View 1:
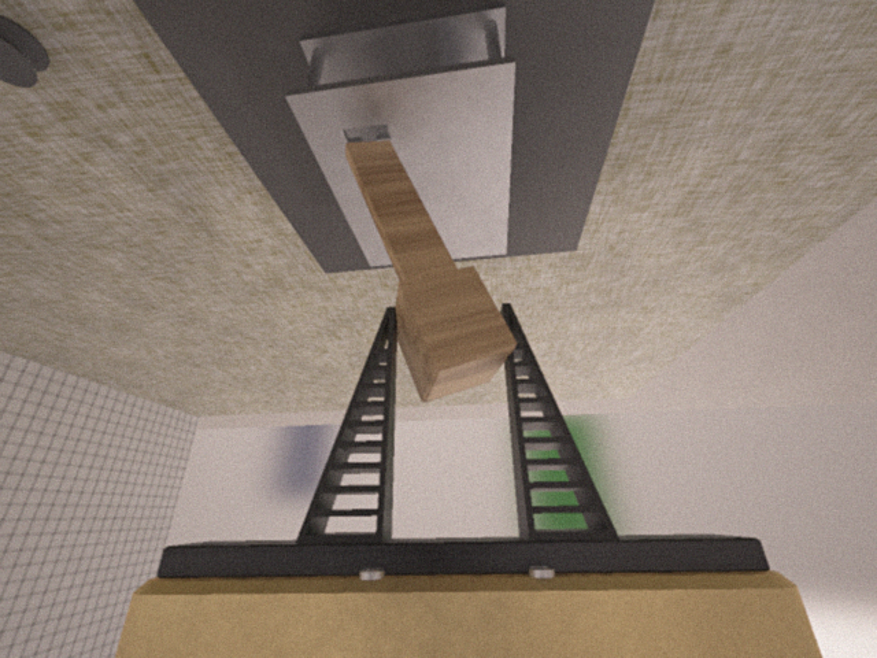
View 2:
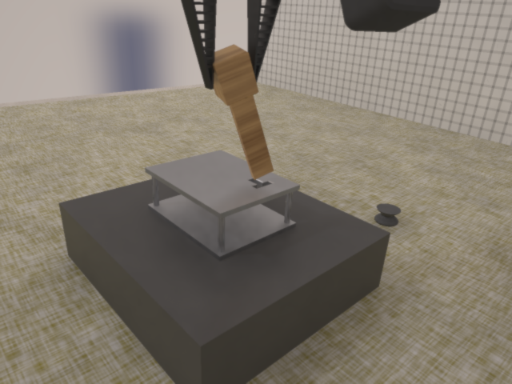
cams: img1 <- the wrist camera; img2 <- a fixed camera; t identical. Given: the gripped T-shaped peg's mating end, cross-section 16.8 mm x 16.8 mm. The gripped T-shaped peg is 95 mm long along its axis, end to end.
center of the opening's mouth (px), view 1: (370, 147)
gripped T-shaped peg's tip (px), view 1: (367, 162)
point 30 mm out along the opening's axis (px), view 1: (365, 203)
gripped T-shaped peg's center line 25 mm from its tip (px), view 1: (388, 206)
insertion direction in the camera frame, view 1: [-0.01, -0.90, 0.44]
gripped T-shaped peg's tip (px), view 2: (259, 170)
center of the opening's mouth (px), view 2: (257, 181)
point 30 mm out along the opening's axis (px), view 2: (259, 146)
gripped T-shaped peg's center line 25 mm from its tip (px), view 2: (251, 144)
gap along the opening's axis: 11 mm
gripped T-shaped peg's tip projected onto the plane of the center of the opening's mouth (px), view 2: (259, 182)
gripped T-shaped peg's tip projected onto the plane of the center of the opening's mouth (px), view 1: (369, 143)

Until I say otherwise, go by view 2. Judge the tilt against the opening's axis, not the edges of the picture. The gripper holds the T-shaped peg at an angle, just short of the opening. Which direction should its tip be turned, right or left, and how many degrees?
Left, 16.3 degrees

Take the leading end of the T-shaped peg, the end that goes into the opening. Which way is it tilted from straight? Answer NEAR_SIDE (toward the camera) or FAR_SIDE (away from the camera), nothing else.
FAR_SIDE

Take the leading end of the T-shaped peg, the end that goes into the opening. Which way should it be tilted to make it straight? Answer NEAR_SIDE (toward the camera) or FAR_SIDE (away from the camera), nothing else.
NEAR_SIDE

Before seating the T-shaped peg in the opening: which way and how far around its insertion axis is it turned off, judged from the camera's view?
clockwise 19.5°

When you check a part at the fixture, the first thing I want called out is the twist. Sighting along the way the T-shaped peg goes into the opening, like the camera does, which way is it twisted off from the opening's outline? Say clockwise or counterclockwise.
clockwise
